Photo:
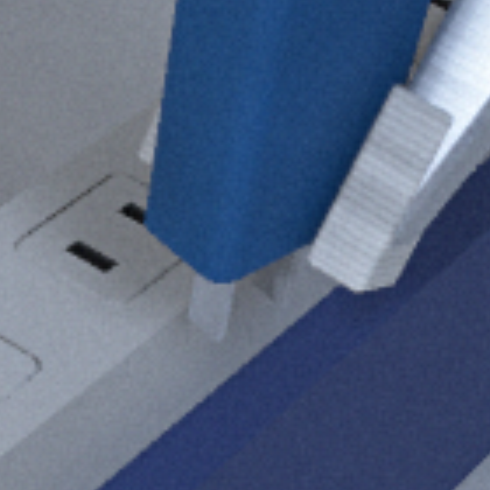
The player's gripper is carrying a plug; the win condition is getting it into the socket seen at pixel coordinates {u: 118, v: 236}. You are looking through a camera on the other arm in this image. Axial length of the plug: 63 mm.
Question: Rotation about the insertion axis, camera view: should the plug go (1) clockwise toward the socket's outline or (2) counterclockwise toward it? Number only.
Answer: 2
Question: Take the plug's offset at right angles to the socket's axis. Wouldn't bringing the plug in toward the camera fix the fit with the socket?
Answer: No
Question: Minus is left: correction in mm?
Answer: -19.2 mm
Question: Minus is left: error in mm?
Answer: 19.2 mm
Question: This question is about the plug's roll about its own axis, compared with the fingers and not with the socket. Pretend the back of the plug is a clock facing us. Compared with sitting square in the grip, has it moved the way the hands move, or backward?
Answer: It has moved the way the hands move, 11.4°.
